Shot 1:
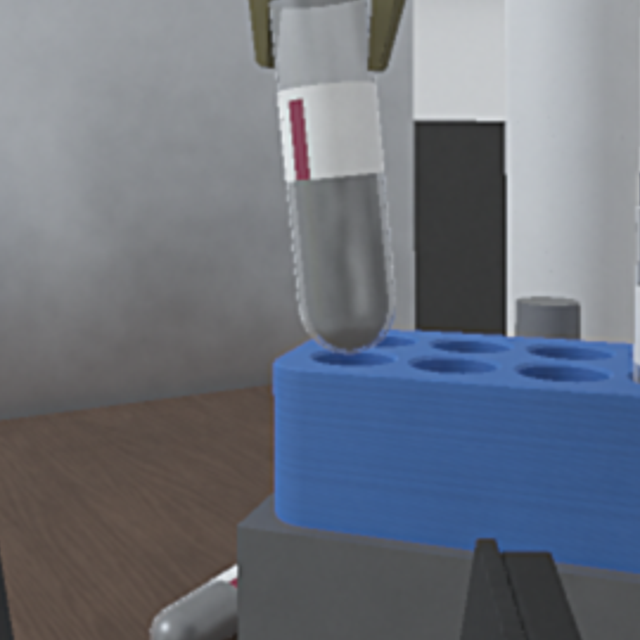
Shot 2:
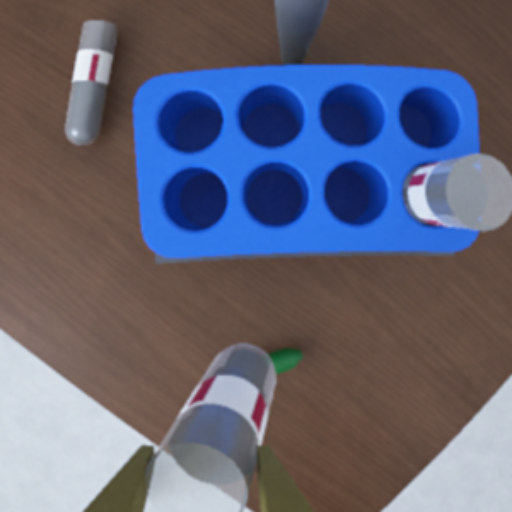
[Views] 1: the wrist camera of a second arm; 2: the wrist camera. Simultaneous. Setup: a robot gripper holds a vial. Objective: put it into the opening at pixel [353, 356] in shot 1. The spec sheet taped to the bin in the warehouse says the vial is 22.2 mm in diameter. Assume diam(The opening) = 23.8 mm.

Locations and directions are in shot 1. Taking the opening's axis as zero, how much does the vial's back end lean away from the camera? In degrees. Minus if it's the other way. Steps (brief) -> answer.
If it were straight, the vial would be seen about 79° from end-on
It's seen about 80° from end-on
Its back end leans 80 - 79 = 1° further from the camera, so its leading end points nearer to the camera
Answer: 1
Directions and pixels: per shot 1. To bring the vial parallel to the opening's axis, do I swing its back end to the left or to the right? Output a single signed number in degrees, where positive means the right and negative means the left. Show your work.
Leading end at (351, 352)
50 mm back along its center line: (331, 135)
If it were straight, that would be at (350, 133)
The difference has a component of 19.8 px to the left
At about 4.43 px/mm, that's 19.8 / 4.43 = 4.5 mm
Its back end leans asin(4.5 / 50) = 5° that way, so its leading end points to the right
Answer: 5
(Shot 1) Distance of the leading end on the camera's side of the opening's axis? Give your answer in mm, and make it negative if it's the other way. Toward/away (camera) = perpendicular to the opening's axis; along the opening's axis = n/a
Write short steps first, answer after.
Leading end at (351, 352), opening at (353, 356)
Gap along the axis ≈ 13.7 mm
Pushed straight in, it lands at (352, 411)
Its miss has a component of 53.7 px nearer to the camera
Scale that way ≈ 0.87 px/mm
Offset = 53.7 / 0.87 = 61.7 mm
Answer: 61.7
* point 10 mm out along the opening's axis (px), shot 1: (353, 322)
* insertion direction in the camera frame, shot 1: [0.01, 1.00, 0.06]
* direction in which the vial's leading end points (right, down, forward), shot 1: [0.10, 0.99, 0.03]
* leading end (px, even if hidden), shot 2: (247, 366)
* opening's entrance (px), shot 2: (194, 198)
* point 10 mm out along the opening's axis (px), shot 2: (190, 198)
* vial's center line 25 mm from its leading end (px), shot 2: (236, 392)
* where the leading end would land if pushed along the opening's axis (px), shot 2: (248, 355)
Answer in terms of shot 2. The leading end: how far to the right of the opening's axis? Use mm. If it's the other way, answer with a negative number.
19.8
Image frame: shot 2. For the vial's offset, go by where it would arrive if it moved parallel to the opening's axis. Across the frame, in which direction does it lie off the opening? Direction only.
right
